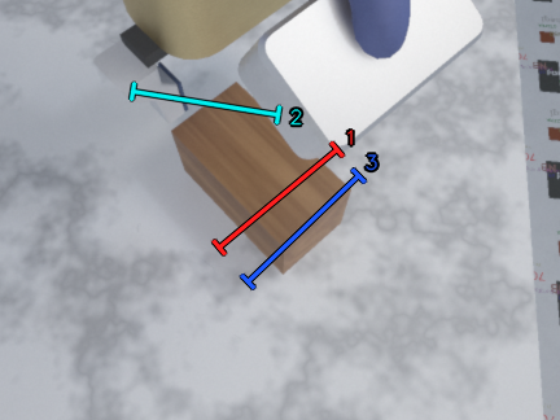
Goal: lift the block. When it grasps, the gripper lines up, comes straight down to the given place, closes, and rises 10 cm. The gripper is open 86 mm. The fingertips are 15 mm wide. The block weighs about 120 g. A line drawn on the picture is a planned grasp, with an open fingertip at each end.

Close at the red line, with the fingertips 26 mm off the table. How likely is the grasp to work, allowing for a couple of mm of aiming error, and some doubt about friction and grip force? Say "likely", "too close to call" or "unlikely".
likely
